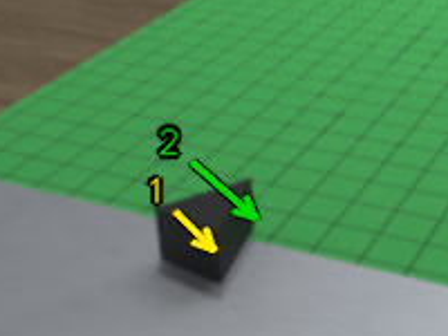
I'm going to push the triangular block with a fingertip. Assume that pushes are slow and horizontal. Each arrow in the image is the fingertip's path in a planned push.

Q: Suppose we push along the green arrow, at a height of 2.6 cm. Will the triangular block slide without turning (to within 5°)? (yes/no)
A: no
